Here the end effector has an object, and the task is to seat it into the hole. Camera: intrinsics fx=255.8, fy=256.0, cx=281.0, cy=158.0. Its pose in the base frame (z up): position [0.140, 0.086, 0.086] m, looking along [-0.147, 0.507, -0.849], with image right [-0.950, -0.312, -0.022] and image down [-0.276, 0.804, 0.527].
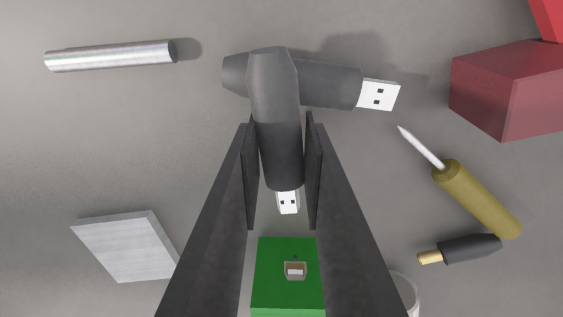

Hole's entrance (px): [295, 270]
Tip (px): [289, 206]
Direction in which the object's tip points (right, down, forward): [0.11, 0.83, 0.55]

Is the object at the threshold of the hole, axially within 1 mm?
No
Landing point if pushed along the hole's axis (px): [287, 266]

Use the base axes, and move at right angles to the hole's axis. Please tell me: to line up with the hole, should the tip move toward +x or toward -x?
-x

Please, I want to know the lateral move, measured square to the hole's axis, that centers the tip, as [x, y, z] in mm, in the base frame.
[-3.1, -1.0, 1.9]

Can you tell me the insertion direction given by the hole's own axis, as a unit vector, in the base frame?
[-0.31, 0.95, 0.00]

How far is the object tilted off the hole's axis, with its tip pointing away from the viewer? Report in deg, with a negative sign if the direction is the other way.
2.0

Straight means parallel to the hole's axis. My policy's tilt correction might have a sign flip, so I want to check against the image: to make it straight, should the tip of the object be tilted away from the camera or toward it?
The tip should be tilted toward the camera.

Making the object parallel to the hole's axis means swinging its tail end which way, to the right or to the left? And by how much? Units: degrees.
Right, 6.5 degrees

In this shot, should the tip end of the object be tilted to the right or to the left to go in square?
It should be tilted to the left.

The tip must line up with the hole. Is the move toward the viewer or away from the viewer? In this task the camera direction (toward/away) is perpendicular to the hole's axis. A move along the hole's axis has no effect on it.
Toward

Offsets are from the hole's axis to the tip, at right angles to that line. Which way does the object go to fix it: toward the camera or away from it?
Toward the camera, 1.7 mm.

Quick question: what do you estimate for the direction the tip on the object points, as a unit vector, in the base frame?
[-0.42, 0.91, -0.03]
